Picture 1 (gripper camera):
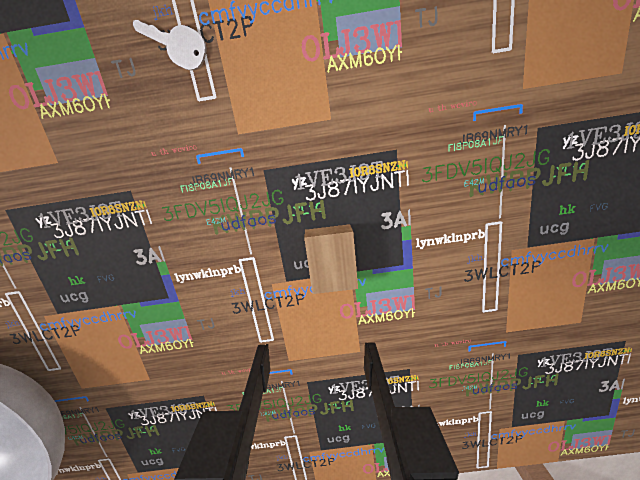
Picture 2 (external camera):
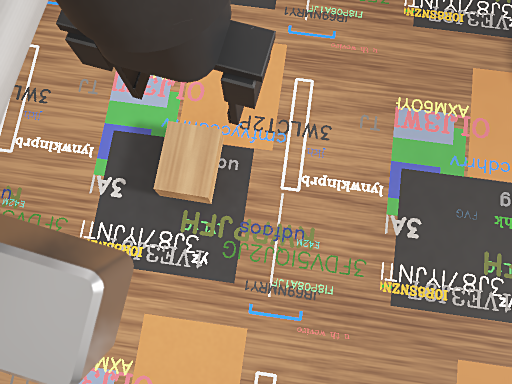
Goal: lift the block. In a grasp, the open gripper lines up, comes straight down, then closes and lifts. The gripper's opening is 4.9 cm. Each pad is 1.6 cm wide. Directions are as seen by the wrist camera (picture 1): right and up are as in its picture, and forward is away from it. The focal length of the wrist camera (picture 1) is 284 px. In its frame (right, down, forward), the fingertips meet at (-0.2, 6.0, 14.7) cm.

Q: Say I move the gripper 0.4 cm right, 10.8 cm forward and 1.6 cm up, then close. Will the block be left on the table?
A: Yes

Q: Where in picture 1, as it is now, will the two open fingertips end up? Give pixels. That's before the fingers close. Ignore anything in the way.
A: (295, 289) and (350, 288)

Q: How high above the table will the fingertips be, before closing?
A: 1.8 cm
